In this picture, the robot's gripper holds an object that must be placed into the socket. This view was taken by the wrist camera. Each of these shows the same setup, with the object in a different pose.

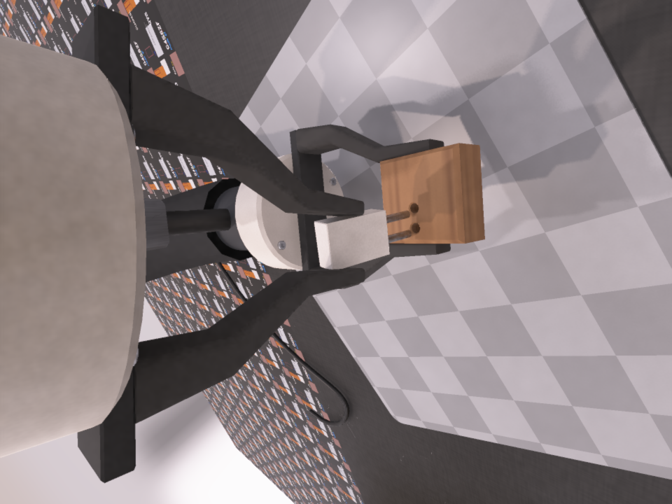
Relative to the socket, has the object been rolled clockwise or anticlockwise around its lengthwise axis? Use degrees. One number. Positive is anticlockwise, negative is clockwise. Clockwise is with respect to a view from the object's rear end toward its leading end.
-6.3
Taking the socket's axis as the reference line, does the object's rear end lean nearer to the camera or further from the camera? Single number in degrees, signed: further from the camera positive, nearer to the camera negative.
9.4
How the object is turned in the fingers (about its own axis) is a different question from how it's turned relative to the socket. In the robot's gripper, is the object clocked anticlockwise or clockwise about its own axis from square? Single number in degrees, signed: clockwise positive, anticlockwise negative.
8.2
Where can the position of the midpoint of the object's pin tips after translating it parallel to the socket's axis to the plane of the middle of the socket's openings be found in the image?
(410, 223)
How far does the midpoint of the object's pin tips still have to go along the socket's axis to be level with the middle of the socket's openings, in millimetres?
1.5 mm

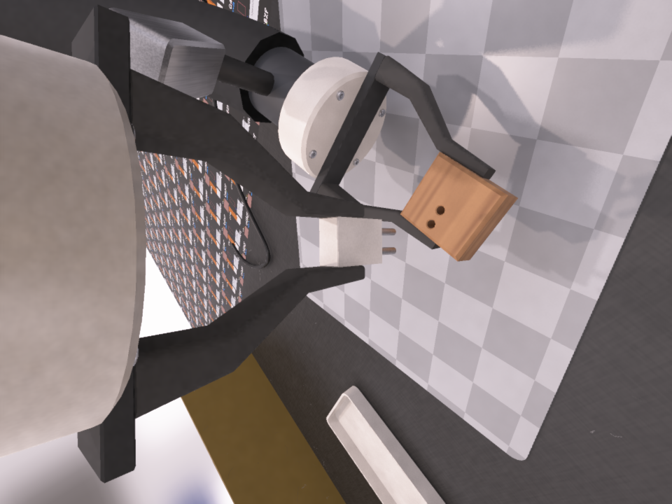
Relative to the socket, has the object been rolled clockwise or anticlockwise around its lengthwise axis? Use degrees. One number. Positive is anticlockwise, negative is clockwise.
37.9
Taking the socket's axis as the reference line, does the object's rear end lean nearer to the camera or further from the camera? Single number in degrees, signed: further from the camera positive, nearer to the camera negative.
0.0
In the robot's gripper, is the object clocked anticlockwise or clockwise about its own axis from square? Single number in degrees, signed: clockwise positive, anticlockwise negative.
0.0
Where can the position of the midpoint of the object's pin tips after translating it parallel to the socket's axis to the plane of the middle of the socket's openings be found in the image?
(426, 240)
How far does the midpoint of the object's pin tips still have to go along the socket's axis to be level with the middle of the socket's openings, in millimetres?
29.7 mm

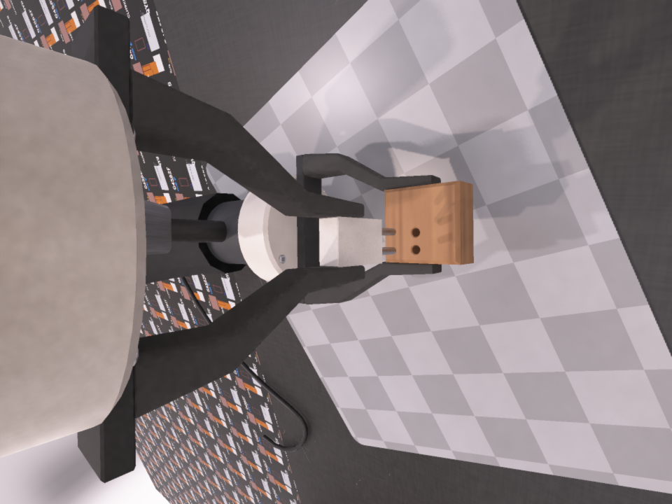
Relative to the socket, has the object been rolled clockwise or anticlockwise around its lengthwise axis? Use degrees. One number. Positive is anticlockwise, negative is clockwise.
0.0
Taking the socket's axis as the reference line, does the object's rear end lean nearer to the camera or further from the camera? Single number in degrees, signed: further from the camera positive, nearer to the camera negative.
0.0
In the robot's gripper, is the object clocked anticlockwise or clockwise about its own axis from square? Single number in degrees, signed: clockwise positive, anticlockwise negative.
0.0
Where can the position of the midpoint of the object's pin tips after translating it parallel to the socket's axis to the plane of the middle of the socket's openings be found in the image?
(415, 241)
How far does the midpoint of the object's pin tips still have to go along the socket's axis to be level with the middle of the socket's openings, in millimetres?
18.8 mm

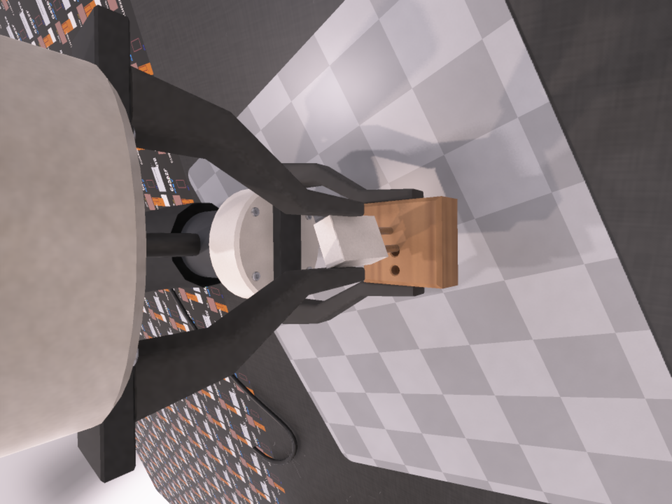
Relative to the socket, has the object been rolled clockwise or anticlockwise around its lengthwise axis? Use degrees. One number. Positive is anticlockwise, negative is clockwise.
21.4
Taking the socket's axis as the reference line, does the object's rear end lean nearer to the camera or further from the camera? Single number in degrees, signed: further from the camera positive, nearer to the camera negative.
0.0
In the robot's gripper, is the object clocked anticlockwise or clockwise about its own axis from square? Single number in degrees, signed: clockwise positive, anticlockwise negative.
-21.4
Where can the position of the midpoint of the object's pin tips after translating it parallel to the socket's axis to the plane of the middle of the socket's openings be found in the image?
(393, 239)
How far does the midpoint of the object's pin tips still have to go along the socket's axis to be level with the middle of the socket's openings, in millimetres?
0.3 mm

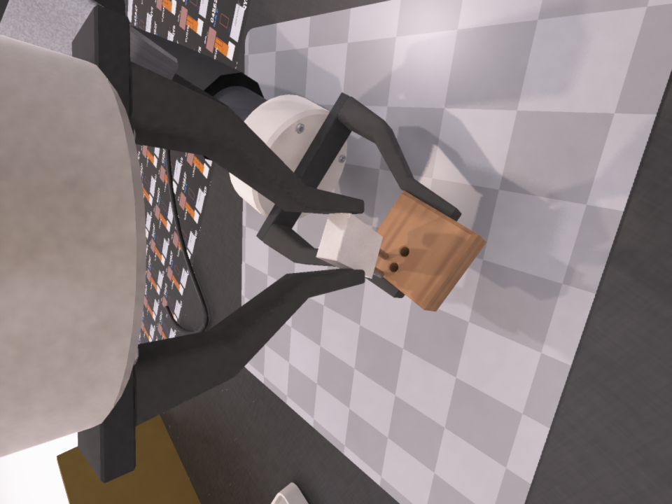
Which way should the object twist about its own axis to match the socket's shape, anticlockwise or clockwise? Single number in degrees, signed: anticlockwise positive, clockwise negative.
-25.4
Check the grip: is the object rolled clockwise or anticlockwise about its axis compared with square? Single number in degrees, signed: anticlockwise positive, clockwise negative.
-7.6
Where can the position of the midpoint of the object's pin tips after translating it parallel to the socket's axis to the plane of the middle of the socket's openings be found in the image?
(384, 265)
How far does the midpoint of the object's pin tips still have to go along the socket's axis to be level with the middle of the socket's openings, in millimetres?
1.2 mm

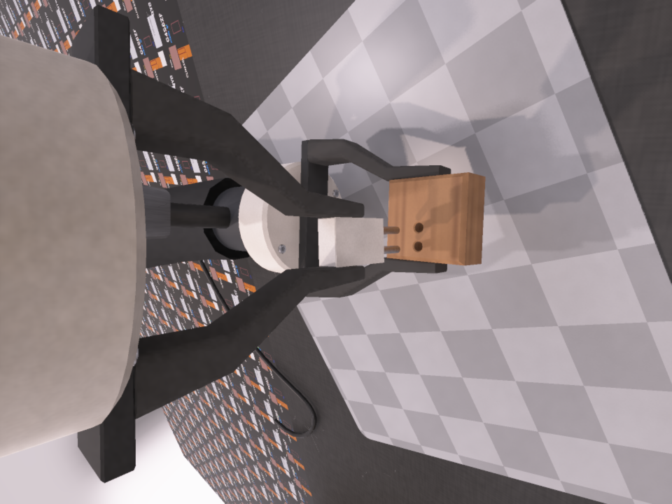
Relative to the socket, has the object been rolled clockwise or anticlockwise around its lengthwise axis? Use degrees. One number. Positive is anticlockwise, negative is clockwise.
3.1
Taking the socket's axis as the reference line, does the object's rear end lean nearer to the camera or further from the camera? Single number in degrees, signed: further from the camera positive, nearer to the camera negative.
-0.6
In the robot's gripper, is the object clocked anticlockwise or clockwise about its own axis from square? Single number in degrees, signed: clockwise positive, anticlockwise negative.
0.0
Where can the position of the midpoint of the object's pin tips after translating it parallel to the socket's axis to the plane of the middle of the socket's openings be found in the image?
(408, 239)
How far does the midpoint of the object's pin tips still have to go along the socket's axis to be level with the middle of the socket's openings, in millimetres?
8.2 mm

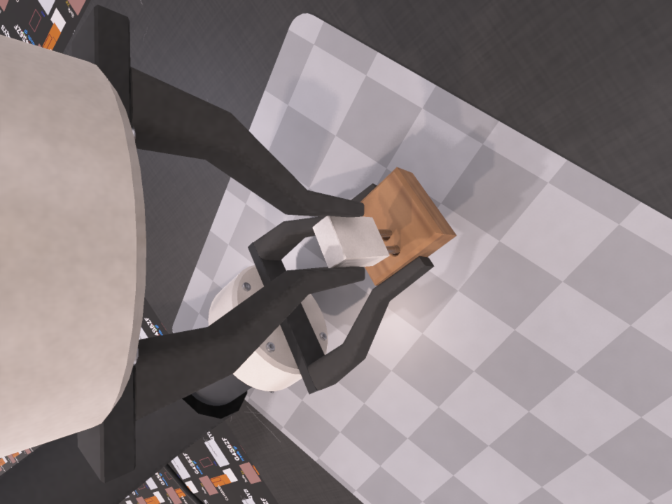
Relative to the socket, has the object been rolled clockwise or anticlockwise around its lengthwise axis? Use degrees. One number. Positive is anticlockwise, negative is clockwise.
-7.6
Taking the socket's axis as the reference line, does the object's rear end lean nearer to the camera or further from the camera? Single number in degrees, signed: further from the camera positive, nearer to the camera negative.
2.7
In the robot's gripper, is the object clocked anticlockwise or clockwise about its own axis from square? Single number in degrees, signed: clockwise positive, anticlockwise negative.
-27.9
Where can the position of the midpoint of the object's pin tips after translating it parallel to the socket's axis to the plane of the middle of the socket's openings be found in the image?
(393, 241)
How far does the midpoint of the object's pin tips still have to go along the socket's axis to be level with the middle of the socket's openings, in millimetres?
0.3 mm
